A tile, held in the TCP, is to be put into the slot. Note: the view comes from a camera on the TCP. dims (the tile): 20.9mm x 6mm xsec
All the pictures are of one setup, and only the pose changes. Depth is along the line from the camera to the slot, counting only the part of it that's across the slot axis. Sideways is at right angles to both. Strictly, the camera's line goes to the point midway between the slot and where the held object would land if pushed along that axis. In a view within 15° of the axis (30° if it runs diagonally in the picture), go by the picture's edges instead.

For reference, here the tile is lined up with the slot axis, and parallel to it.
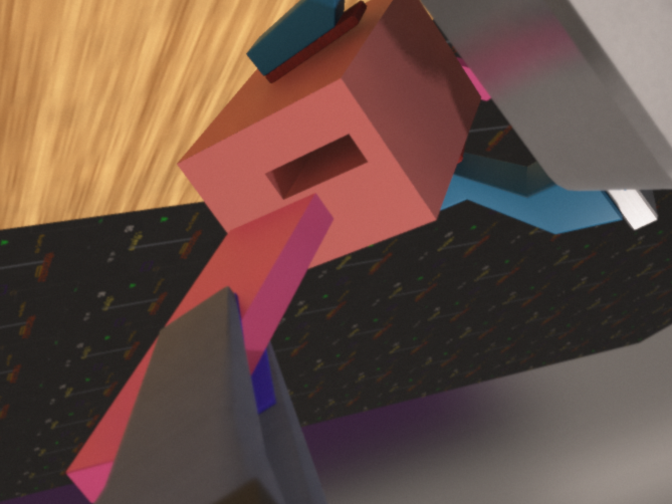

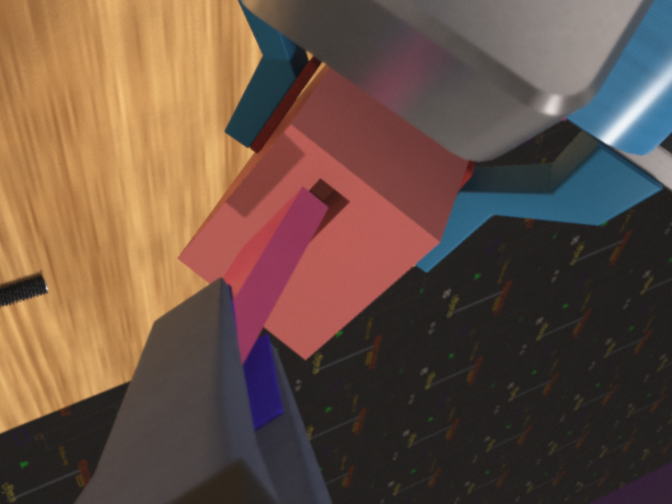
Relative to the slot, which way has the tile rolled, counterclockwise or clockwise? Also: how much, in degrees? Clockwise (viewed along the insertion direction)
Clockwise, 2°

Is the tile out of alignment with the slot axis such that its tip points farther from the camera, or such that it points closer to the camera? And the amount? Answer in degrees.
0°

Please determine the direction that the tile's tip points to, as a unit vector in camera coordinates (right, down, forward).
[0.39, -0.49, 0.78]

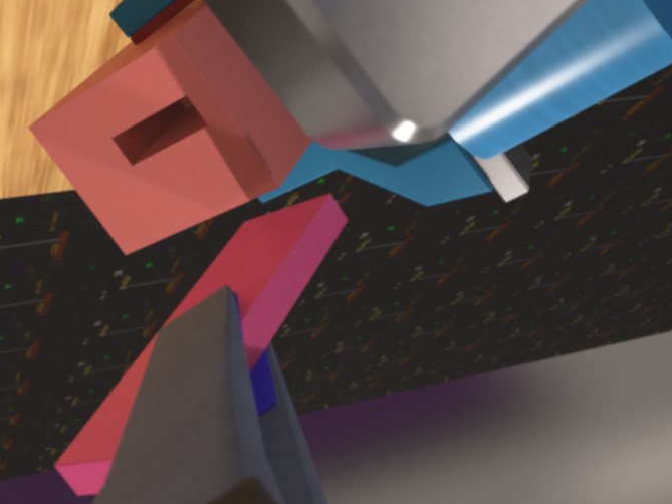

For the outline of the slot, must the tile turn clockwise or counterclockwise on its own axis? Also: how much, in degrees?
Counterclockwise, 2°

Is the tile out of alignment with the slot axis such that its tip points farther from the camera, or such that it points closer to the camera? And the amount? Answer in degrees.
Closer, 3°

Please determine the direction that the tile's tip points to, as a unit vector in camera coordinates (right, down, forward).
[0.47, -0.51, 0.72]

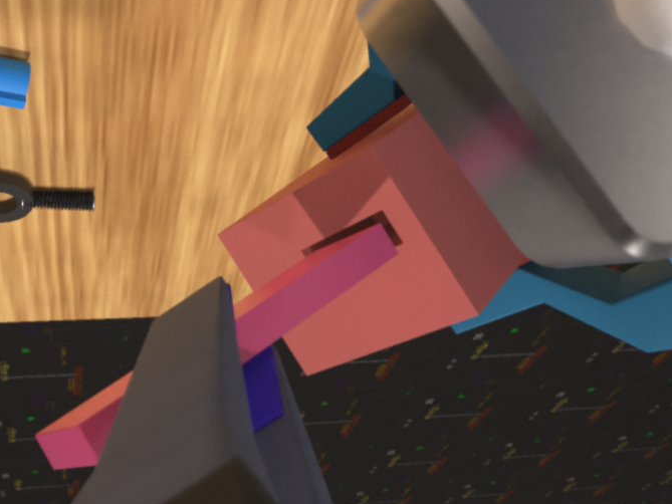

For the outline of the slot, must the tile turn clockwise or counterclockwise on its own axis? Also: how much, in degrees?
0°

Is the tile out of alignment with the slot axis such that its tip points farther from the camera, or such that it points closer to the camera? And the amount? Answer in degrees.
Closer, 13°

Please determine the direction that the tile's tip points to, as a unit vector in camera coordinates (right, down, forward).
[0.75, -0.40, 0.53]

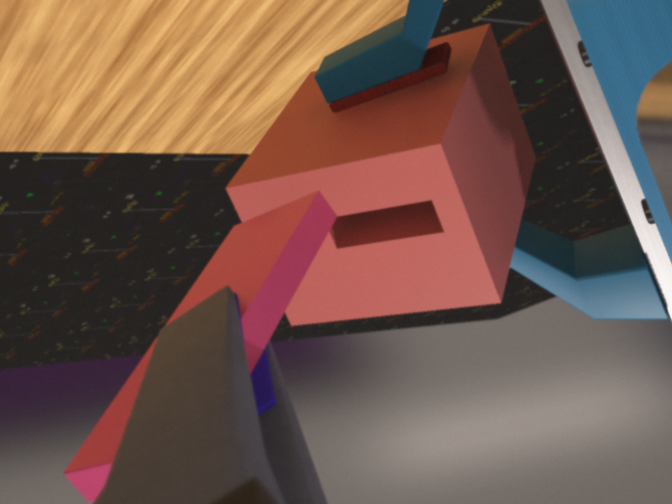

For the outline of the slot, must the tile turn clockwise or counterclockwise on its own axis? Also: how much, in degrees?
Clockwise, 12°

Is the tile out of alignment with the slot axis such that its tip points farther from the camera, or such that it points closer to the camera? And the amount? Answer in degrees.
Closer, 2°

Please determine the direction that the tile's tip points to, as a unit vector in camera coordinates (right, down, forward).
[0.41, -0.51, 0.76]

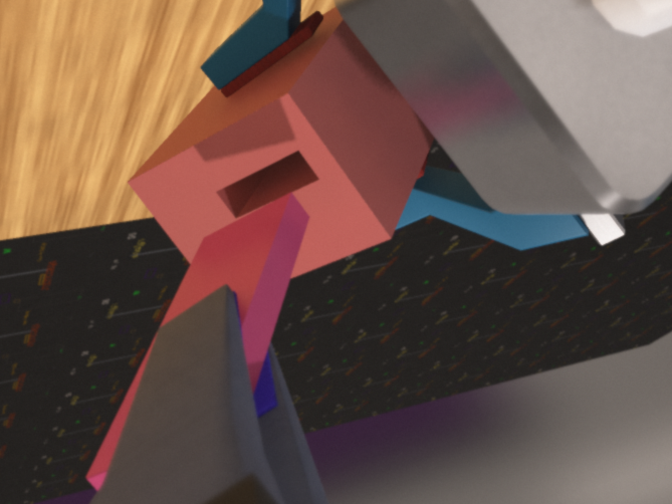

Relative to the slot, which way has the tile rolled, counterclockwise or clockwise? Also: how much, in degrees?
Clockwise, 1°

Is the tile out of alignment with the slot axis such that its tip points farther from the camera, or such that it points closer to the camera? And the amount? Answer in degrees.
Farther, 7°

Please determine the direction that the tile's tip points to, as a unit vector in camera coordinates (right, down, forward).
[0.26, -0.46, 0.85]
